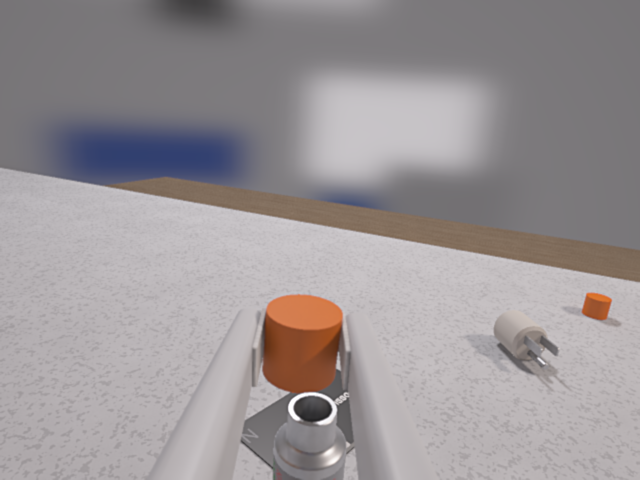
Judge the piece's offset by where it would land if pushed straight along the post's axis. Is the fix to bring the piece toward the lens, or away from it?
Away from the lens, 2.7 mm.

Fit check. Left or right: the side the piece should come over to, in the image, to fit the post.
Right

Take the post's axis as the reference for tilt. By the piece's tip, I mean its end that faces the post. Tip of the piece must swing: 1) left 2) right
2
